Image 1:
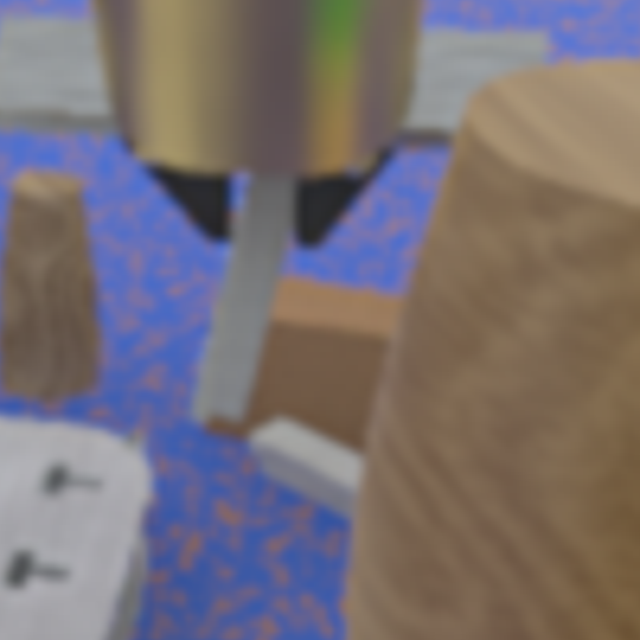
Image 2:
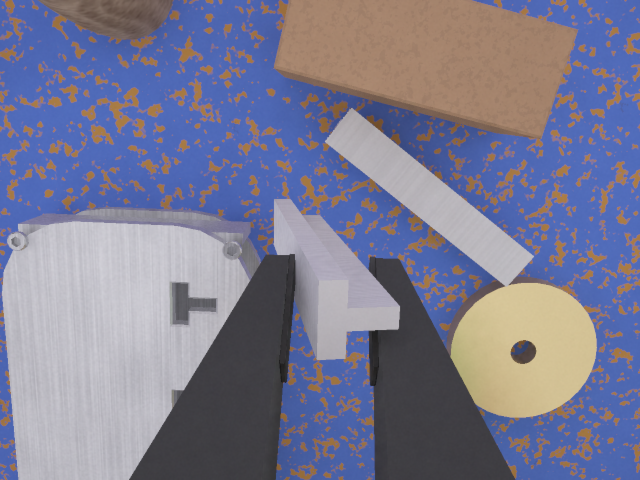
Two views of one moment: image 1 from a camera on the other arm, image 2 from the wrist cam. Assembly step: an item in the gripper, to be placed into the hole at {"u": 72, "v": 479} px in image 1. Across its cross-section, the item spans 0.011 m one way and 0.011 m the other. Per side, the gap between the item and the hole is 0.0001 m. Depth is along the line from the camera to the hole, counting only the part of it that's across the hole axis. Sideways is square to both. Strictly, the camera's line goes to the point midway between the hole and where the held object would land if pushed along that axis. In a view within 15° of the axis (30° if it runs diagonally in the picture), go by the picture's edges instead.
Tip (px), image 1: (216, 410)
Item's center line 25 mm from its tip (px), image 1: (243, 307)
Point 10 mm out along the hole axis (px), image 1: (72, 436)
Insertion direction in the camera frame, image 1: [0.00, 0.92, 0.40]
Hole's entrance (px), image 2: (193, 305)
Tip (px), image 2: (296, 221)
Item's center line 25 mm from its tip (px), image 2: (313, 247)
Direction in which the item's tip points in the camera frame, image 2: [-0.17, -0.23, 0.96]
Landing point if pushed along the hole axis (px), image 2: (297, 217)
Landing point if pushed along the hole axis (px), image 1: (216, 430)
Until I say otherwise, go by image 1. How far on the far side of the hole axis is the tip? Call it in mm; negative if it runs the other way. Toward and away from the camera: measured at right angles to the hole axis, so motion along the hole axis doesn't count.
19.8
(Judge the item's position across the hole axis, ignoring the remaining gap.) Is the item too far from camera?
Yes
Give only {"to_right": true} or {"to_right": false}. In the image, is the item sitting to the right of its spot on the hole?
{"to_right": true}
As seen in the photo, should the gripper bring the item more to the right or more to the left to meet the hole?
It should bring it more to the left.
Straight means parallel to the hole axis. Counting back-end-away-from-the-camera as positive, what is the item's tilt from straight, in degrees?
-2 degrees
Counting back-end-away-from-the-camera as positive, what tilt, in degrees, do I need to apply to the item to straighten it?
2 degrees
